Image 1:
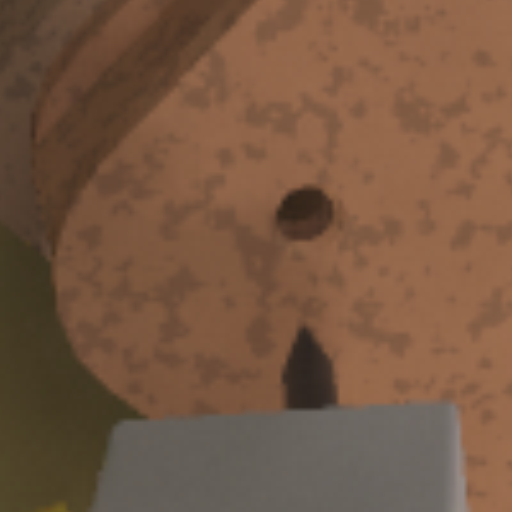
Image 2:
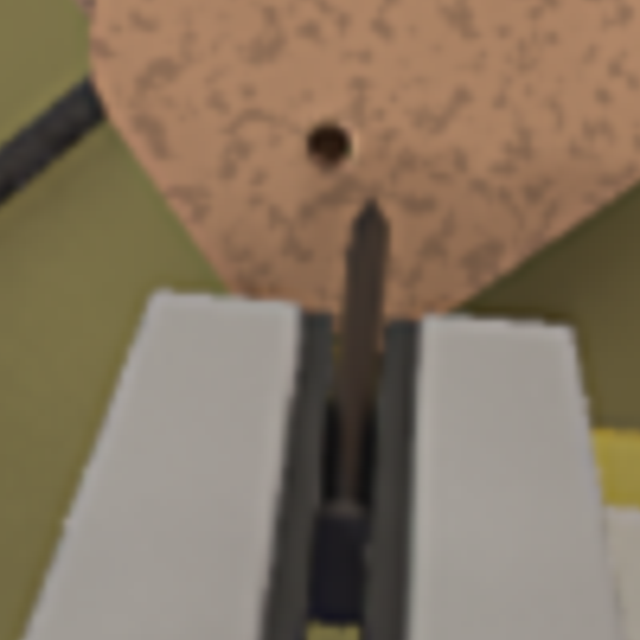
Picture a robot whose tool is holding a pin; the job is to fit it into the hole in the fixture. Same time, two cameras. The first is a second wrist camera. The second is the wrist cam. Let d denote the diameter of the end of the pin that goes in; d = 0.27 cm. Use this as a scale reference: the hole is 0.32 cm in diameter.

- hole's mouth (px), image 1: (306, 219)
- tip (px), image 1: (303, 327)
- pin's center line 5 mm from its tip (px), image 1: (309, 384)
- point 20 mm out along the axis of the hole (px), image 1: (388, 442)
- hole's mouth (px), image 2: (328, 149)
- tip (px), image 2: (372, 199)
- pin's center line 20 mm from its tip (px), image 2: (357, 371)
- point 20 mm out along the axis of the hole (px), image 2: (310, 265)
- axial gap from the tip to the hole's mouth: 5 mm
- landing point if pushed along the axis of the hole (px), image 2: (374, 174)
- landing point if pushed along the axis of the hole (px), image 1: (286, 278)
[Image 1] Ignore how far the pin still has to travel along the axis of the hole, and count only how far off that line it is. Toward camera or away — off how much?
3 mm away from the camera.
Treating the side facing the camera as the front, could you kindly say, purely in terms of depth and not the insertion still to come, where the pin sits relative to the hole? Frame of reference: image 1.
Behind it
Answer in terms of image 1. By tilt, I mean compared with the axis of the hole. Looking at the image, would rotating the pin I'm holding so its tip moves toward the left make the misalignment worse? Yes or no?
No
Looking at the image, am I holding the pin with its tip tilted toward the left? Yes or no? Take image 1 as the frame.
No
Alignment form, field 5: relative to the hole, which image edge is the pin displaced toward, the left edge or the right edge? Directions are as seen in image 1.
Left edge
